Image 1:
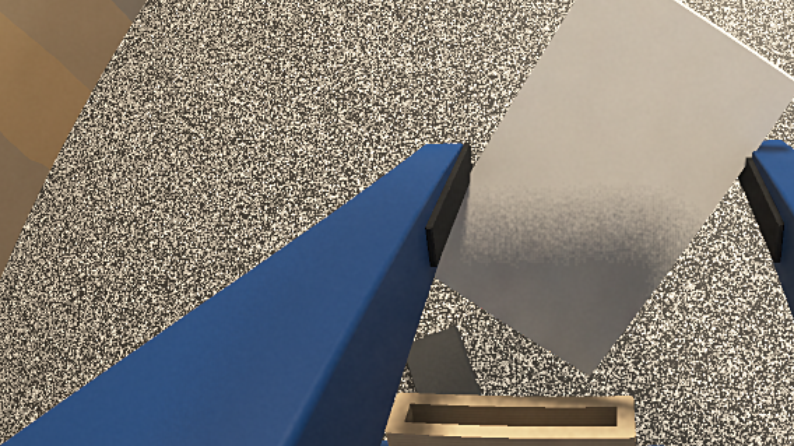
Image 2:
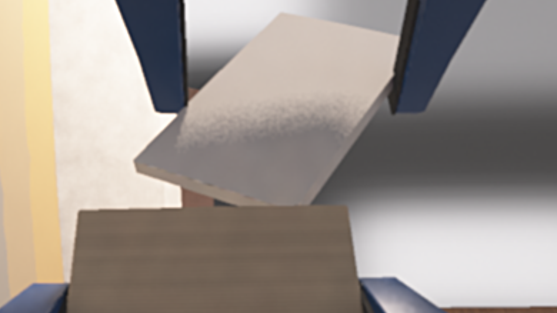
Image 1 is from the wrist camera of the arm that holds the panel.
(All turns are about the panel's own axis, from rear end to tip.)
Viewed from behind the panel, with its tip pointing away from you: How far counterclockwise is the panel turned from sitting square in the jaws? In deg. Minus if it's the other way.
-9
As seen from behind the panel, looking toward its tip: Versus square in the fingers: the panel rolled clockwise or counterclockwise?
Clockwise
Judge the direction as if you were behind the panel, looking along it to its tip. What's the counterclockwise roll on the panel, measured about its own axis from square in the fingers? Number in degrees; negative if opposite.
-9
